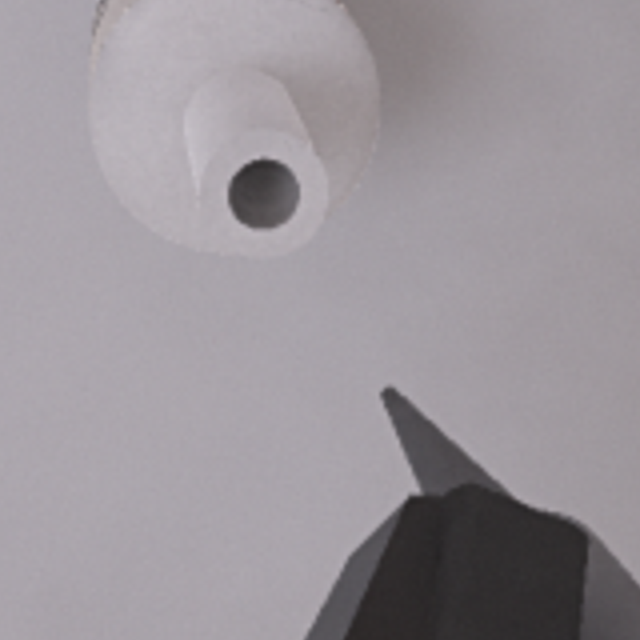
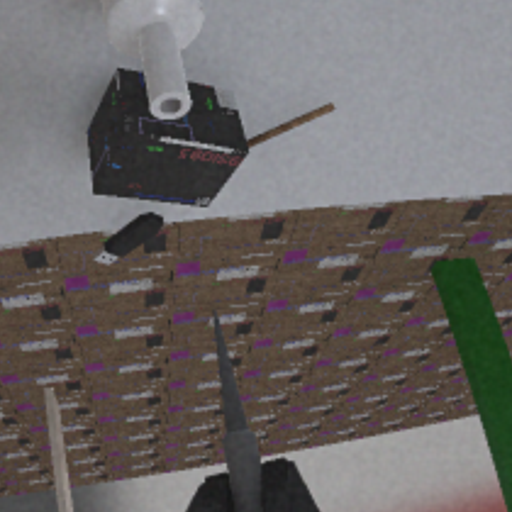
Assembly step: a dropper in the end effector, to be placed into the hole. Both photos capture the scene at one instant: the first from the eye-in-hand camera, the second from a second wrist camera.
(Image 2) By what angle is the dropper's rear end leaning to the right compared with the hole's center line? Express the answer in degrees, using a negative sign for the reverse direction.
-1.0
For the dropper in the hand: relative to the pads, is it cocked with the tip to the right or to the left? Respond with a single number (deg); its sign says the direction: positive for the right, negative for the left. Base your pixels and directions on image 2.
1.7
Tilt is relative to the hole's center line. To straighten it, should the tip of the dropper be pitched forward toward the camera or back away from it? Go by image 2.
The tip should be pitched back away from the camera.
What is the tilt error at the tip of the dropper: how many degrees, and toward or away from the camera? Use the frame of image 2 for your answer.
4.0° toward the camera
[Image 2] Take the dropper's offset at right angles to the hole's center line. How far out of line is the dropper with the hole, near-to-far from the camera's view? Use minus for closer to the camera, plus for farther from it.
+4.0 mm
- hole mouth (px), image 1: [263, 194]
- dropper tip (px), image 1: [389, 394]
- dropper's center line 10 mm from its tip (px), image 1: [426, 447]
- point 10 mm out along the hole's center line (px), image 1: [273, 223]
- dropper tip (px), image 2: [214, 311]
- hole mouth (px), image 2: [170, 106]
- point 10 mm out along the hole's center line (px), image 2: [176, 132]
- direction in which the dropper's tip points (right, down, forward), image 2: [-0.19, -0.93, 0.31]
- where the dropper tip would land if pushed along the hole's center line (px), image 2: [174, 114]
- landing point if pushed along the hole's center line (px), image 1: [287, 156]
